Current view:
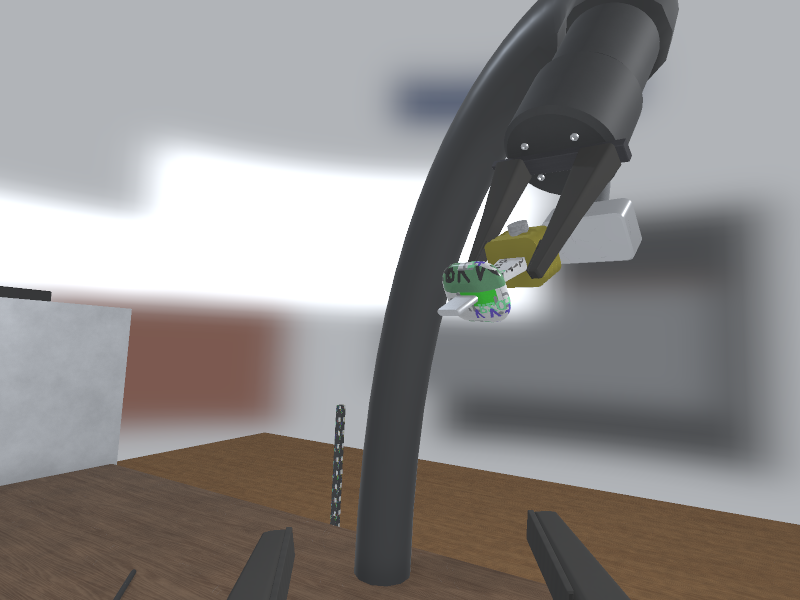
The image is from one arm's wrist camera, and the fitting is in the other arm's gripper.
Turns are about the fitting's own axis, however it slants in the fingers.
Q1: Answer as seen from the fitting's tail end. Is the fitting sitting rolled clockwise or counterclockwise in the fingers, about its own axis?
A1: clockwise

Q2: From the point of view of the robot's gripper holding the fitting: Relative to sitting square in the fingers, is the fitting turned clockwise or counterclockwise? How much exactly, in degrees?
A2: clockwise, 5°
